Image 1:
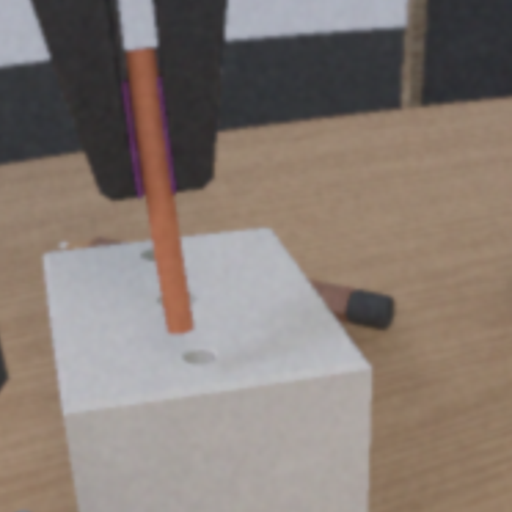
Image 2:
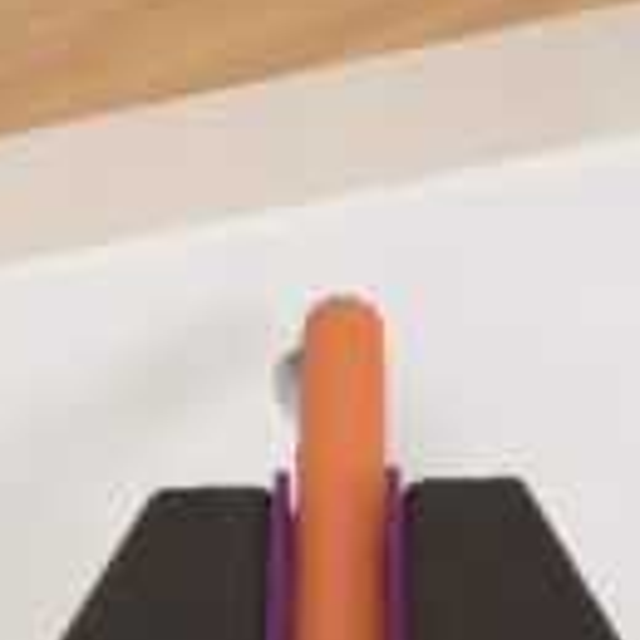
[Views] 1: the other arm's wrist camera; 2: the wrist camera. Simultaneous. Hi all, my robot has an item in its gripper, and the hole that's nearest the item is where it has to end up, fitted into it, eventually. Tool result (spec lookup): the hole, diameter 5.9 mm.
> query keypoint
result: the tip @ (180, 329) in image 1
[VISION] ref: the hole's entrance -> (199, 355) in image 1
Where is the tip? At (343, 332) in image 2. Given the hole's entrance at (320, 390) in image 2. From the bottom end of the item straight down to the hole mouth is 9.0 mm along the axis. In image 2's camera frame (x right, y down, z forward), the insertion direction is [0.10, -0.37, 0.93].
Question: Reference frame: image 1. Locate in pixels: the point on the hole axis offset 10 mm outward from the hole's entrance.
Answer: (196, 306)
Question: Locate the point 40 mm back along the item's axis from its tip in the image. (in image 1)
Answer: (146, 97)
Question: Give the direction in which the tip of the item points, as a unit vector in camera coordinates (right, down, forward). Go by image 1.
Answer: [0.08, 0.93, 0.35]
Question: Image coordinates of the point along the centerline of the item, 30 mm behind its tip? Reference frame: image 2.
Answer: (340, 594)
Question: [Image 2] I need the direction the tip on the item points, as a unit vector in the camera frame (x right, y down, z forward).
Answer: [-0.01, -0.46, 0.89]
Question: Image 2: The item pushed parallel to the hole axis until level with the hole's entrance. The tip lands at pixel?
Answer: (359, 284)
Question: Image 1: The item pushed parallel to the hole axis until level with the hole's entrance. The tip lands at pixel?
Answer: (183, 375)
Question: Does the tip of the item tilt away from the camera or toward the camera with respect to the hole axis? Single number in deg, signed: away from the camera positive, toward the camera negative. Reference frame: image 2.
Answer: -4
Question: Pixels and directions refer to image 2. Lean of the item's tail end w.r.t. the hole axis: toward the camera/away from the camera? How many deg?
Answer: Away, 4 deg
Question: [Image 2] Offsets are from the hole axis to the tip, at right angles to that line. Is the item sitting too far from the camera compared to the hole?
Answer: No
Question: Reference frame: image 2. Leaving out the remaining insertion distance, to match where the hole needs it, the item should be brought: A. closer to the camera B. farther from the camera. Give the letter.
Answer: B
